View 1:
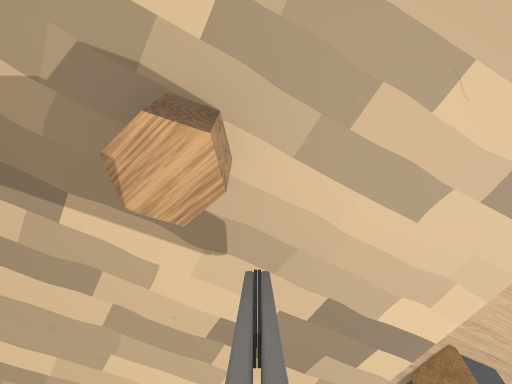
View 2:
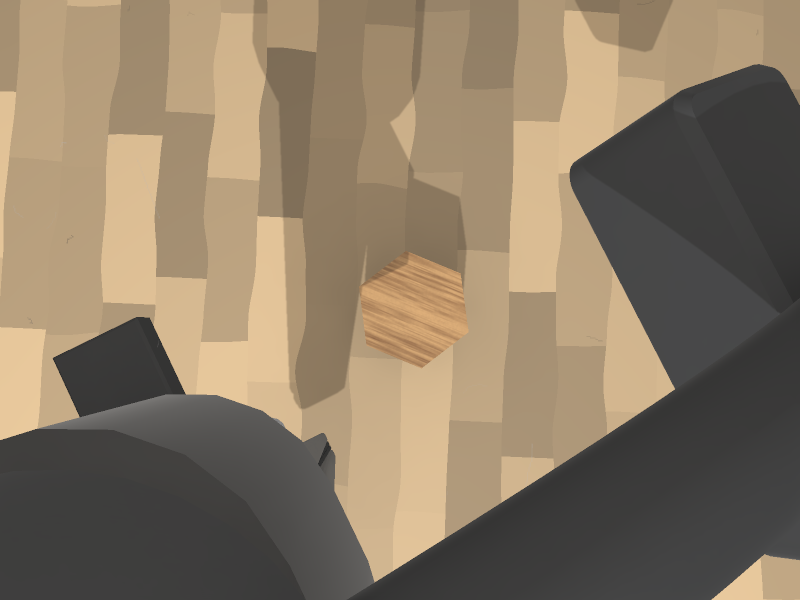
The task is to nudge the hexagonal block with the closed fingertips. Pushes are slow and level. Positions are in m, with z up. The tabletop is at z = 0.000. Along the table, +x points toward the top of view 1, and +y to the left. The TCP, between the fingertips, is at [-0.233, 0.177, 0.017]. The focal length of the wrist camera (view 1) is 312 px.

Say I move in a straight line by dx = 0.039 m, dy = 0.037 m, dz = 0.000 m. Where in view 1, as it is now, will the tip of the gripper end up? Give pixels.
[145, 199]

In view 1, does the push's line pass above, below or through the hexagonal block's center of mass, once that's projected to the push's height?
Below it

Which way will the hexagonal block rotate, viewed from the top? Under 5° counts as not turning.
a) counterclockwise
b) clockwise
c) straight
b

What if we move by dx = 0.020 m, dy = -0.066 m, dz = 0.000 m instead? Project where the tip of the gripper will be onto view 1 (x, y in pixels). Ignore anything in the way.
[441, 246]
